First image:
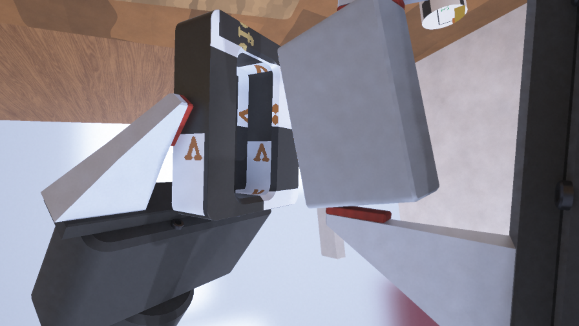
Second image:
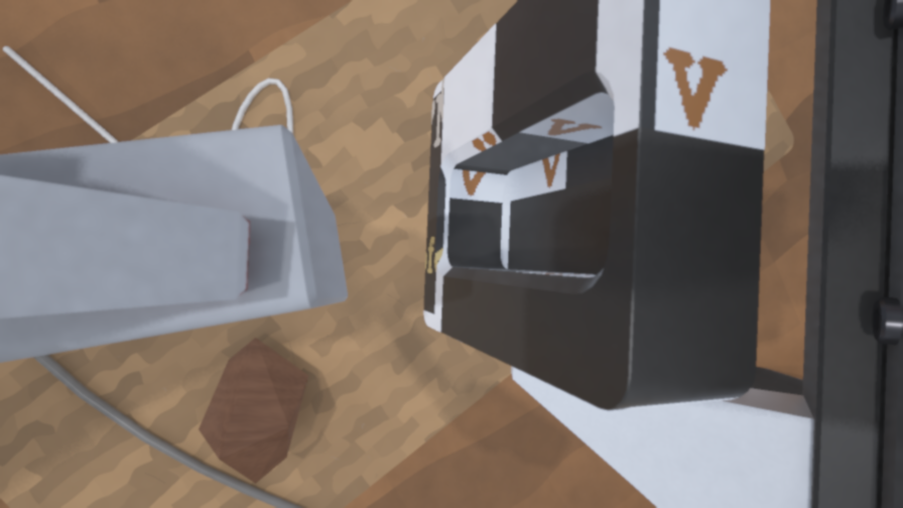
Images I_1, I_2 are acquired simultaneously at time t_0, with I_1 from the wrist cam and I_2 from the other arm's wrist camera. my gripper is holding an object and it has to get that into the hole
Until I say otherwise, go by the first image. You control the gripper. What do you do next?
Tilt the object's tail end 12° toward the bottom of the picture and 10° away from the viewer, pivoting on its leading end. Roll it 6° clockwise, as seen from its tail end. Move the object 7.9 mm away from the viewer. Then slide it straight in.
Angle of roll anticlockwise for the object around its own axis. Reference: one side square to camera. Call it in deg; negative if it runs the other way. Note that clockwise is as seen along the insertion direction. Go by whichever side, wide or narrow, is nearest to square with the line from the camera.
-10
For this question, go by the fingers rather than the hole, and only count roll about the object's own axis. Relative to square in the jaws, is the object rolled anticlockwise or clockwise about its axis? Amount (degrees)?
7° anticlockwise
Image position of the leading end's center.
(308, 127)
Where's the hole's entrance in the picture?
(259, 128)
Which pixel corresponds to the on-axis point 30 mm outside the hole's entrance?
(331, 124)
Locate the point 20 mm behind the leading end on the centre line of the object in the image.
(366, 109)
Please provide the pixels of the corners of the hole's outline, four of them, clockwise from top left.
(241, 48), (277, 66), (273, 194), (237, 199)
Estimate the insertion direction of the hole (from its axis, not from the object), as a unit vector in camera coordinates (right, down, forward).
[-0.84, -0.03, 0.54]
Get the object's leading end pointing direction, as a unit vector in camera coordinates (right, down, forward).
[-0.70, 0.15, 0.69]
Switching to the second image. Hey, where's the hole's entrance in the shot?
(493, 203)
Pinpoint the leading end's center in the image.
(329, 242)
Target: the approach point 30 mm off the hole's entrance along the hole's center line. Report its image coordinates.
(299, 185)
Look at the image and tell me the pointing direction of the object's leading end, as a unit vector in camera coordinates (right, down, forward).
[0.97, -0.16, 0.17]
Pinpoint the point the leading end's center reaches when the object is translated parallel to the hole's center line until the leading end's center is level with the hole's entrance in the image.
(495, 251)
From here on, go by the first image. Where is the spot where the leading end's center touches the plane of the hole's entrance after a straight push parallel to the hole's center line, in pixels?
(245, 130)
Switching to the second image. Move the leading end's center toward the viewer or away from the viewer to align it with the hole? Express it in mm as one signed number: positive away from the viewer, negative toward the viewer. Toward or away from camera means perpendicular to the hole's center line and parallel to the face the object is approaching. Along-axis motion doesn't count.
2.3
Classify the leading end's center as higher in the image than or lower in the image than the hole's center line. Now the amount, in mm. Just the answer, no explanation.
7.6 mm lower
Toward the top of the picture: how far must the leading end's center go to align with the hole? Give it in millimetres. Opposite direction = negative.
7.6
